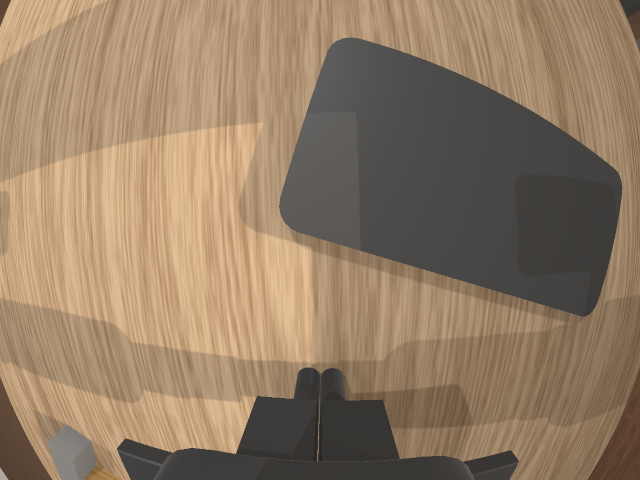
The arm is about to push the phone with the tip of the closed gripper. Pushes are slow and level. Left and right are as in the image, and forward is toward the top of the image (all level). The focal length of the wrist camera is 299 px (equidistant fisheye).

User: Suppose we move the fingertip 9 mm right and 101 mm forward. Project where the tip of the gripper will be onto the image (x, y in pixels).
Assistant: [344, 132]

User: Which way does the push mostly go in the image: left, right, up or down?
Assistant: up

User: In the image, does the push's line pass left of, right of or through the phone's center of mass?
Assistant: Left of it

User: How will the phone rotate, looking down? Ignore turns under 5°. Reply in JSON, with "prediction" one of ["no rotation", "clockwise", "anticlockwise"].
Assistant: {"prediction": "clockwise"}
